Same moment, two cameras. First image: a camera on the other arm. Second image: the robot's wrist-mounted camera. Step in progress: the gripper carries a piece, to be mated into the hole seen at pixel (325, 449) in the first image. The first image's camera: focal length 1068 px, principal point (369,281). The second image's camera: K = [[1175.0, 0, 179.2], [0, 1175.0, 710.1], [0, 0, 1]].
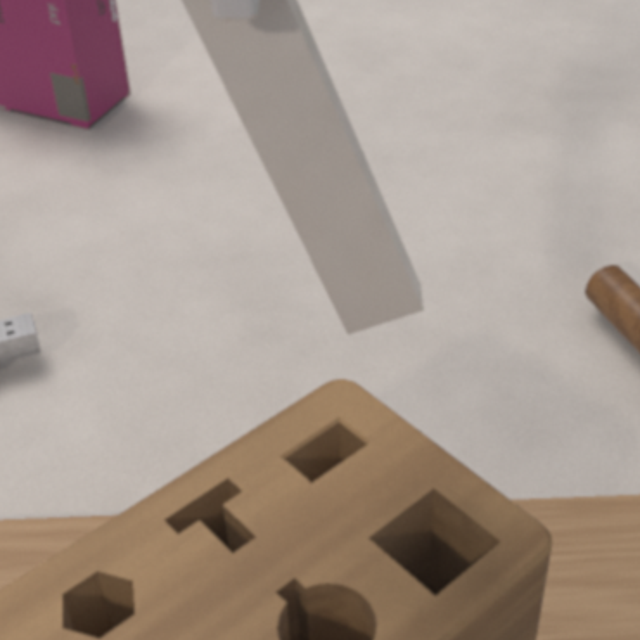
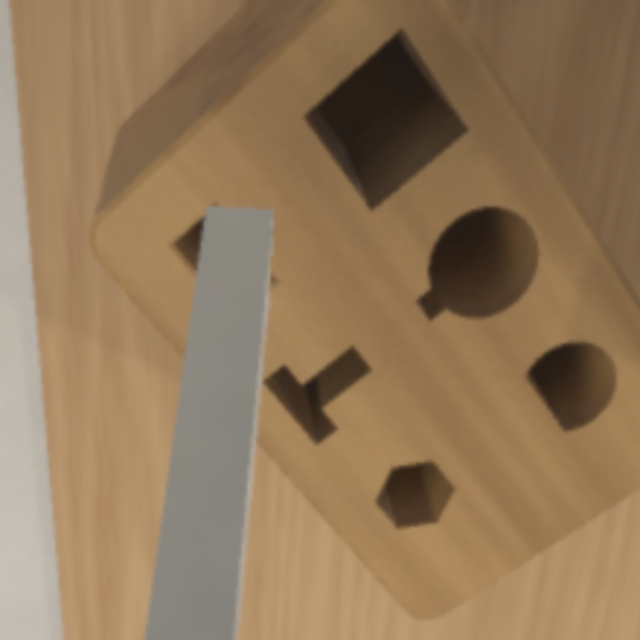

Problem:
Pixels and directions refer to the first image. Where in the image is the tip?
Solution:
(384,309)
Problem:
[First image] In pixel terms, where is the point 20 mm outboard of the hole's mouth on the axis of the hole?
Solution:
(321,355)
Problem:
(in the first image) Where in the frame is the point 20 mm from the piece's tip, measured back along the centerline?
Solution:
(330,192)
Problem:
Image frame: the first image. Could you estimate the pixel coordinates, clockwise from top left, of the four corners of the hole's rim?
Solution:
(283,456), (339,419), (367,442), (311,481)
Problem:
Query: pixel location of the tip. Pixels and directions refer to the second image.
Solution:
(238,258)
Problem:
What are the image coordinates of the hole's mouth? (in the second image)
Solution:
(224,263)
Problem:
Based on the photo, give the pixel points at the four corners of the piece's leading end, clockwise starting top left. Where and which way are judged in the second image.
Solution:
(206,206), (273,209), (268,306), (206,303)
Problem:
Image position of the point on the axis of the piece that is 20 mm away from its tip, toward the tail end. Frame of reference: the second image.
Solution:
(221,403)
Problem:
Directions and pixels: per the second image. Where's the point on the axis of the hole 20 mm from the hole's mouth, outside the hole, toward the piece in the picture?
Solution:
(227,319)
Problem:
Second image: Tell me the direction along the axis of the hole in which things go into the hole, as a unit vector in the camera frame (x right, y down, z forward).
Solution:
[0.02, -0.61, 0.79]
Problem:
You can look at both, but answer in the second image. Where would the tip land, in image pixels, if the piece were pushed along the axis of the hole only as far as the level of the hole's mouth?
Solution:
(232,184)
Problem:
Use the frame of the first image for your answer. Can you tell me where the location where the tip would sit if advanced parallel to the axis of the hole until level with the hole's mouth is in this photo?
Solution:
(383,451)
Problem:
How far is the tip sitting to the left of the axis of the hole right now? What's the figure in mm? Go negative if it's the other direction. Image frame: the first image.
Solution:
-9
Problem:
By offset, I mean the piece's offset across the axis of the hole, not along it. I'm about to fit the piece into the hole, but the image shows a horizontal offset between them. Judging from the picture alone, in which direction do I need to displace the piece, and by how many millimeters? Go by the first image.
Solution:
Left, 9 mm.
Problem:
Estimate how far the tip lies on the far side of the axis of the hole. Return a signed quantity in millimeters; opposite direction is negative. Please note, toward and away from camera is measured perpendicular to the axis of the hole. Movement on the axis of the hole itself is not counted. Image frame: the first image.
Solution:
-1
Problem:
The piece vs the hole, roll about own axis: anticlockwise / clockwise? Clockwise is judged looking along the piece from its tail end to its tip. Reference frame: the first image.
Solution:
Clockwise
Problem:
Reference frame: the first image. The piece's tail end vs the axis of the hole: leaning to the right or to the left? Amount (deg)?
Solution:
Left, 21°
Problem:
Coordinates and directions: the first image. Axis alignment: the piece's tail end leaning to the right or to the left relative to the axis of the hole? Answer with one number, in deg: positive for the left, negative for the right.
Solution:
+21
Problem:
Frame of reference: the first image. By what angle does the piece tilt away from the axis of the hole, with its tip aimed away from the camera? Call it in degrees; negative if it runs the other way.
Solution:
-5
